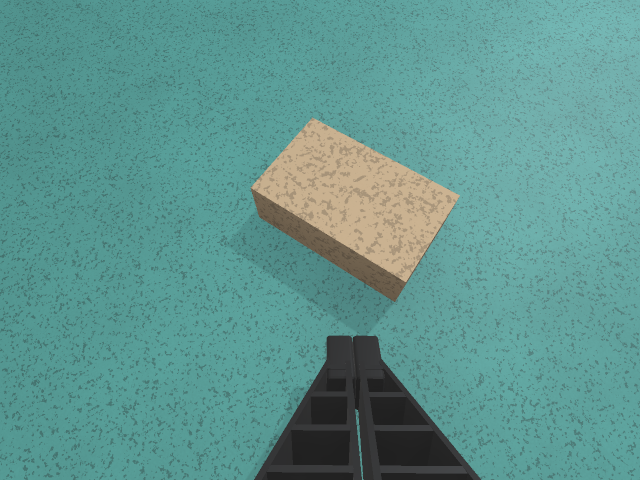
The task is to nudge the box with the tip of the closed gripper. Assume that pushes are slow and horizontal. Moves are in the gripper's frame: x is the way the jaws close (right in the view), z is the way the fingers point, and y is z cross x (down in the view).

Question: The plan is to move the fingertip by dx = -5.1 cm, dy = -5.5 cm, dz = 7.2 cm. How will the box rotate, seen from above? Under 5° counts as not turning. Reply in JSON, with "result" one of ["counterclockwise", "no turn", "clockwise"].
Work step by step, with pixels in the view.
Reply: The push goes from (351, 351) to (233, 146).
In the view, it goes mostly up.
The center of mass is at (352, 207). Projected to the push's height, it's at (353, 200).
The push's line passes left of the center of mass.
Pushing up, left of the center of mass, turns it clockwise.
Answer: {"result": "clockwise"}

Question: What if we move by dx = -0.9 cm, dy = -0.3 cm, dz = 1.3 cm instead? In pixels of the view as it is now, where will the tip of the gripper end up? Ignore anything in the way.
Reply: (326, 321)

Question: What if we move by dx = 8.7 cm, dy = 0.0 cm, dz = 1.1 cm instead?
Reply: (580, 331)

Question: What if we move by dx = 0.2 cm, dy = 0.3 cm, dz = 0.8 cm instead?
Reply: (354, 343)

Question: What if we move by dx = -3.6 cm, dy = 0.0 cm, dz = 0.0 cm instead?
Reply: (250, 350)

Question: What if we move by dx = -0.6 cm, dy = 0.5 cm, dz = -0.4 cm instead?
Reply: (334, 369)

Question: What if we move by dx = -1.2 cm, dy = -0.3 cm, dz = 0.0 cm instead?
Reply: (318, 344)
